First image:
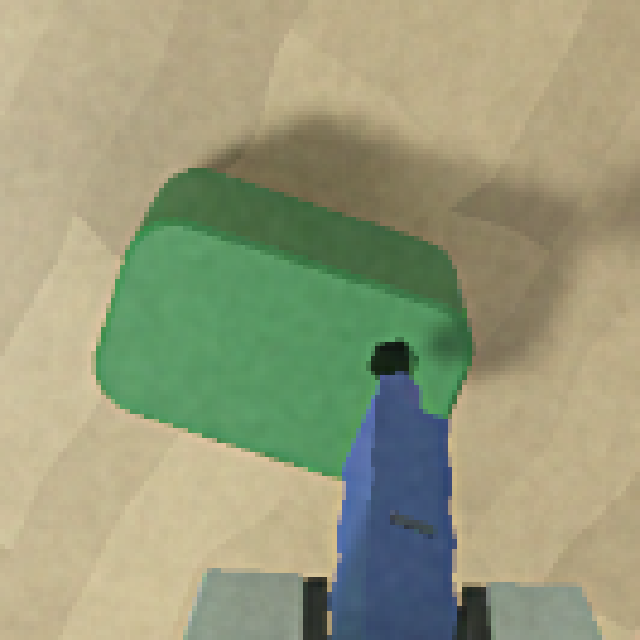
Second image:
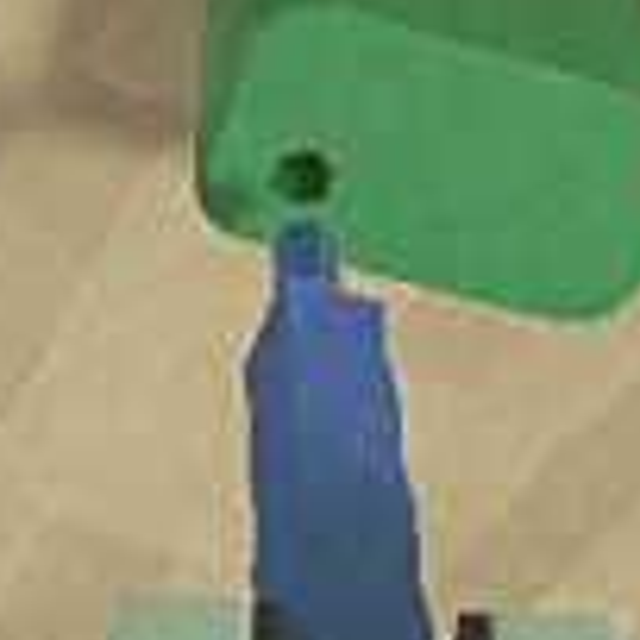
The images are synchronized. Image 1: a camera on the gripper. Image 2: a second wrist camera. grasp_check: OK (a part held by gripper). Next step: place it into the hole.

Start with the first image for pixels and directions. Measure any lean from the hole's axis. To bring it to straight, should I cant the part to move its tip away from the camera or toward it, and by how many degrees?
Tip away from the camera, 3.8°

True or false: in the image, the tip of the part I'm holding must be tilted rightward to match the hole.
False
